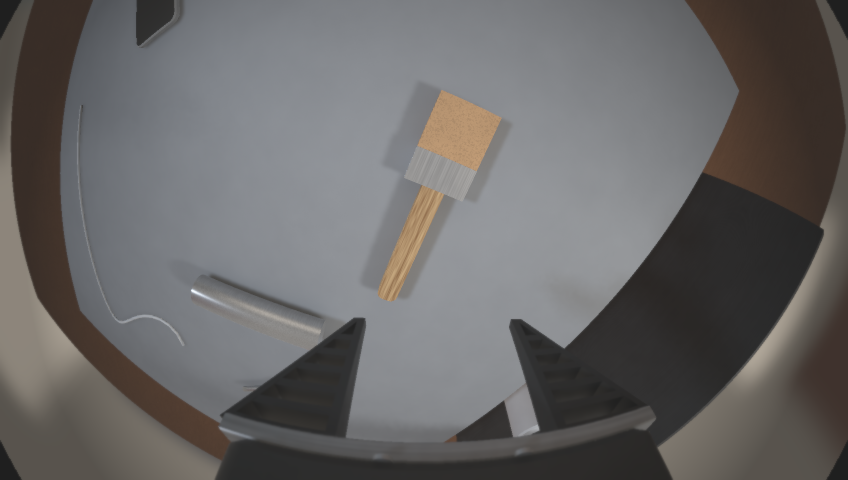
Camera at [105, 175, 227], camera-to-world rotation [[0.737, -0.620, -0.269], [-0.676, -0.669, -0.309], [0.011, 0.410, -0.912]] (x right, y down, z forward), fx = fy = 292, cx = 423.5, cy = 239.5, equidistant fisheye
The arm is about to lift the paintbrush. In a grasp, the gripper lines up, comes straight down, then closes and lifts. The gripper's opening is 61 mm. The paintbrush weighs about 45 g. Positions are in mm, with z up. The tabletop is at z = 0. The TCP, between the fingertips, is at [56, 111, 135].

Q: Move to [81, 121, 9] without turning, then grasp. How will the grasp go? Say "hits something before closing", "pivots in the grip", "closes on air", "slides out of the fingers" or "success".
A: success
